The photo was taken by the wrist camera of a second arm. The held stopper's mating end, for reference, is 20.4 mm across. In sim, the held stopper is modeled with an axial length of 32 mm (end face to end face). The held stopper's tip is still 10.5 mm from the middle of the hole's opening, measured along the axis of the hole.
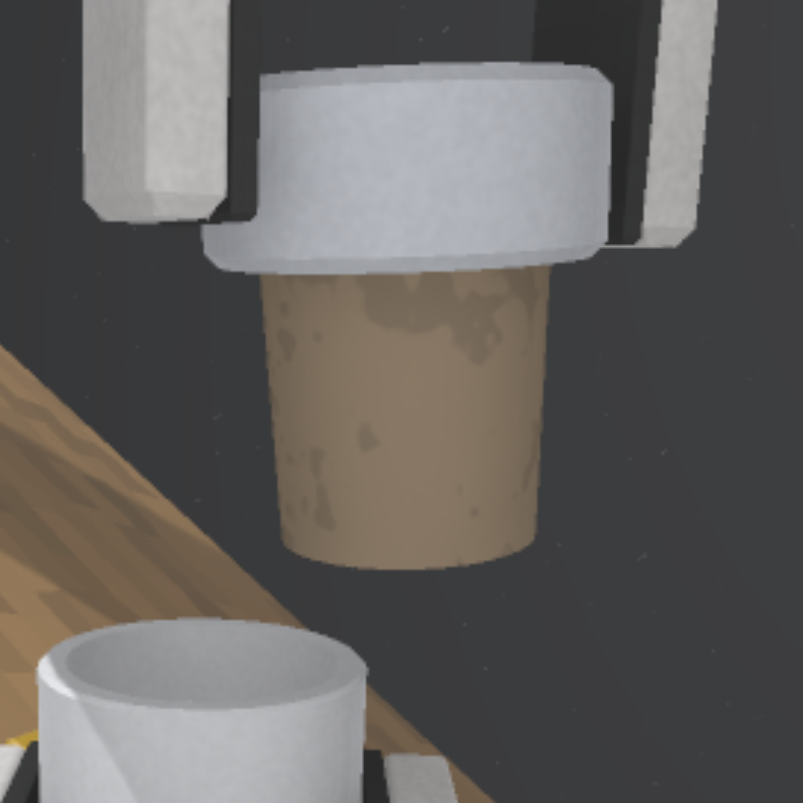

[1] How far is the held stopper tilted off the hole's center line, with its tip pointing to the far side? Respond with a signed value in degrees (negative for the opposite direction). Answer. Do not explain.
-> 4

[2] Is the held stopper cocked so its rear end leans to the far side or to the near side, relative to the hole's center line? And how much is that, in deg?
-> Near side, 4 deg

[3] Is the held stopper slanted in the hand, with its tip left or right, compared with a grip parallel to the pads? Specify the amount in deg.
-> Right, 6 deg

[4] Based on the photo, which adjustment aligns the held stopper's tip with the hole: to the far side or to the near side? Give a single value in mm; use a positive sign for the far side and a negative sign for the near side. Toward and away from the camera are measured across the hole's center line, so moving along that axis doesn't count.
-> 0

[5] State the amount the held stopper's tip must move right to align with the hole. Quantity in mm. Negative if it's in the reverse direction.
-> -15

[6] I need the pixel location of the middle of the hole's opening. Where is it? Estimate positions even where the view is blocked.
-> (204, 658)

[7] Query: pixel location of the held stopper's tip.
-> (407, 533)

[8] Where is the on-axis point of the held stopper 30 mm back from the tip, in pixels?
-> (401, 116)

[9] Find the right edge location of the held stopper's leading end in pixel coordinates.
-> (533, 528)

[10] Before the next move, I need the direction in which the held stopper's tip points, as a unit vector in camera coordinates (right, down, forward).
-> [0.04, 0.95, 0.31]

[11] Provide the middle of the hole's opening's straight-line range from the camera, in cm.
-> 10.1 cm

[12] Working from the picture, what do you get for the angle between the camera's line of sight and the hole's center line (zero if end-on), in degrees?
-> 73 deg

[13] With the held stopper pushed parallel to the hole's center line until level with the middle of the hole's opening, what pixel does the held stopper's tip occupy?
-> (401, 663)

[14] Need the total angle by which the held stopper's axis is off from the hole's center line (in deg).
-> 6 deg
